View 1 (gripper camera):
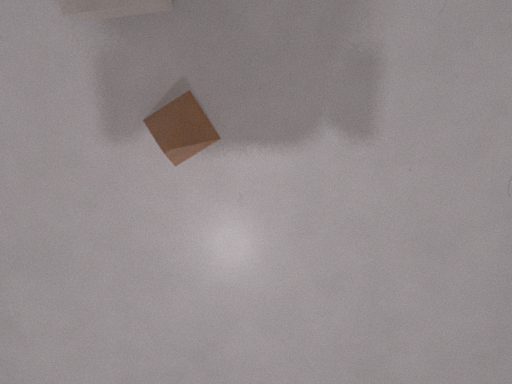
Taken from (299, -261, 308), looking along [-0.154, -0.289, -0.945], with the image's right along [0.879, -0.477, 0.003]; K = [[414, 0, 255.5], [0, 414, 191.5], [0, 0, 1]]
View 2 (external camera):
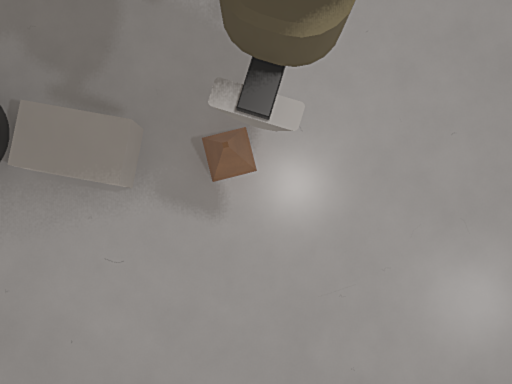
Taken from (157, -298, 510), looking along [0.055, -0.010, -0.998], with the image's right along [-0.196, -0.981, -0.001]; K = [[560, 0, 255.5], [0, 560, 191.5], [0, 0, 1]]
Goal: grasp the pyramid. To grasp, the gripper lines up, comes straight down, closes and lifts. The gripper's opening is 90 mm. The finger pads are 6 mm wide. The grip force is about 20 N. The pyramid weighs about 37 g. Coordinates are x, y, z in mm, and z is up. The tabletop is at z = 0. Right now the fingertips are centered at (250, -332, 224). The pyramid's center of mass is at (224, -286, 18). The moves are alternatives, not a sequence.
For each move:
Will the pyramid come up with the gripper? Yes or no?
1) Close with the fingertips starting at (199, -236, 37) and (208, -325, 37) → No
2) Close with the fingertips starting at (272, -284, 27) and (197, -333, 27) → No
